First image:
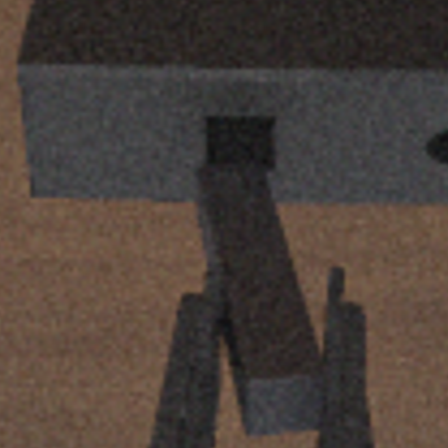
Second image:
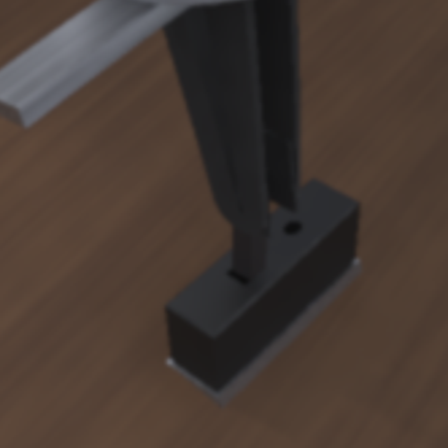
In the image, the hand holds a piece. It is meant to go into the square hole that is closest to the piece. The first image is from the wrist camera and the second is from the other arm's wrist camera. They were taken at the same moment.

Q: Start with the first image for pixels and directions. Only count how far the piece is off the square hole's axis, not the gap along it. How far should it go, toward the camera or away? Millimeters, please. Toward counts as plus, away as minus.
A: +3.1 mm

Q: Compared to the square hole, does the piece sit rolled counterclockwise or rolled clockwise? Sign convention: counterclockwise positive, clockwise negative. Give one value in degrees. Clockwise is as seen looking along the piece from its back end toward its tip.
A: -1

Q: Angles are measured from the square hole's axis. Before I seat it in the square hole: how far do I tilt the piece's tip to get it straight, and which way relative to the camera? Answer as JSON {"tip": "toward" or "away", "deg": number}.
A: {"tip": "toward", "deg": 6}

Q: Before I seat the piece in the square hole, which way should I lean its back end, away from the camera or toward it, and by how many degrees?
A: Away from the camera, by 6 degrees.

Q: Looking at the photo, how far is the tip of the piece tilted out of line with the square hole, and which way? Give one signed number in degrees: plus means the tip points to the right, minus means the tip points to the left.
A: -9°

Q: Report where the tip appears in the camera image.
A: (229, 189)

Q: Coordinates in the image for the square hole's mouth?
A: (240, 145)

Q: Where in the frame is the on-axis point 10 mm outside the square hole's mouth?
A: (239, 204)

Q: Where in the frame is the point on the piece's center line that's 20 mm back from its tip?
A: (259, 305)

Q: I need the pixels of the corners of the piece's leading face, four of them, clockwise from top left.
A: (196, 164), (262, 159), (260, 212), (196, 217)

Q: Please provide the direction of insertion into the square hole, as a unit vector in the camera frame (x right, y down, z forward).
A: [-0.02, -0.53, 0.84]

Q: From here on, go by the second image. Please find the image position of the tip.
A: (248, 269)

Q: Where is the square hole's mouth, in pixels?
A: (243, 271)

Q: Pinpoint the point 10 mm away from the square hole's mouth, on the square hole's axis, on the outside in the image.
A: (242, 248)

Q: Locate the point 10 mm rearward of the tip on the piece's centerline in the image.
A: (249, 242)

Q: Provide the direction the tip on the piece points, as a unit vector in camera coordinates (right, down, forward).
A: [0.10, 0.76, 0.65]

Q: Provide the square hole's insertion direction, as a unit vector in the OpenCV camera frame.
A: [0.15, 0.62, 0.77]

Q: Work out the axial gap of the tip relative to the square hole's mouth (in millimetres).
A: 4.0

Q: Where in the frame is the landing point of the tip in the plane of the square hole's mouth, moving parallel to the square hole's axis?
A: (248, 278)

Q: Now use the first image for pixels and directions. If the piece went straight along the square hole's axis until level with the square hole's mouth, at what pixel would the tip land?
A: (229, 165)
